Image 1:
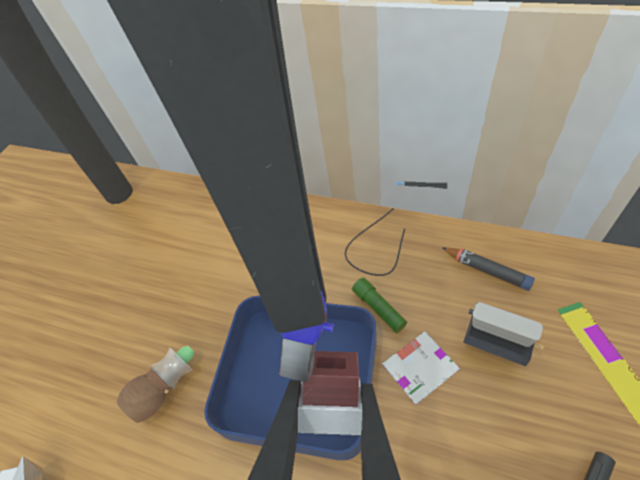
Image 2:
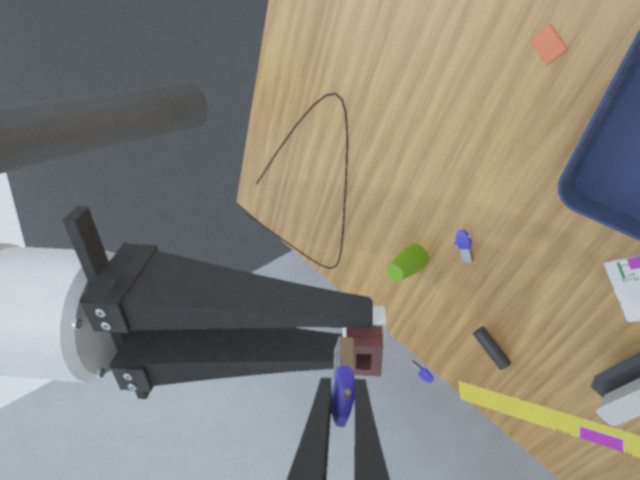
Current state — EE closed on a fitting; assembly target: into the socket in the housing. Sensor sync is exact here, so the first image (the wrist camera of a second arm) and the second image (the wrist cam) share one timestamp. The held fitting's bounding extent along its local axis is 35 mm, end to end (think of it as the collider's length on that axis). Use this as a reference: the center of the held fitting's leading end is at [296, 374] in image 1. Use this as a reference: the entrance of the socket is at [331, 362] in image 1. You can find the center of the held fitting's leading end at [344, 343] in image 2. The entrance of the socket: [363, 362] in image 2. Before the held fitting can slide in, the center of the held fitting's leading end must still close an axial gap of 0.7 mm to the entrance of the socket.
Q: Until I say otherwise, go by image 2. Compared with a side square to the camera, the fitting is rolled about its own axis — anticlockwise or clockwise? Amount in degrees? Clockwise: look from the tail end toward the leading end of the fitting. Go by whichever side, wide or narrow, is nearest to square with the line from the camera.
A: clockwise, 11.2 degrees
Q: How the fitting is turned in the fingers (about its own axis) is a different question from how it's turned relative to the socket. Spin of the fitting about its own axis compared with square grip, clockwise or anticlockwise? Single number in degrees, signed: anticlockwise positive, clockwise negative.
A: -12.2
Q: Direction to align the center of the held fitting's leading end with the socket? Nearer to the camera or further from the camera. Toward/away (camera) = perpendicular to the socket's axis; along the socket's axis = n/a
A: further
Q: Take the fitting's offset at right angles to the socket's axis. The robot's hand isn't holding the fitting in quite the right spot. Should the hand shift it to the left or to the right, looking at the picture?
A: It should shift it to the right.
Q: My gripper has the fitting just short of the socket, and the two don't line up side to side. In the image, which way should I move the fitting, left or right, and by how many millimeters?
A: Right, 8.7 mm
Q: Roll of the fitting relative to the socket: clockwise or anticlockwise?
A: clockwise
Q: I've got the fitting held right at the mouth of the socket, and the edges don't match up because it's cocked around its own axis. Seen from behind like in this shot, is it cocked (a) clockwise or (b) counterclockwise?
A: a
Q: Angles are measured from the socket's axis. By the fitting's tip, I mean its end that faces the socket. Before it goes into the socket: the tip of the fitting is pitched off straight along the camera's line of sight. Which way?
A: Toward the lens
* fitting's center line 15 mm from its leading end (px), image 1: [299, 336]
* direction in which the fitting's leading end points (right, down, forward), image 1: [-0.11, 0.95, 0.30]
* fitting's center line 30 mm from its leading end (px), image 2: [342, 410]
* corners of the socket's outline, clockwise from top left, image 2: [356, 353], [372, 354], [371, 370], [355, 369]
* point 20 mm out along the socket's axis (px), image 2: [364, 401]
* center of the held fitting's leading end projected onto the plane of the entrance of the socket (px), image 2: [344, 342]
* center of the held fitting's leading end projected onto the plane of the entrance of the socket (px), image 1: [296, 375]
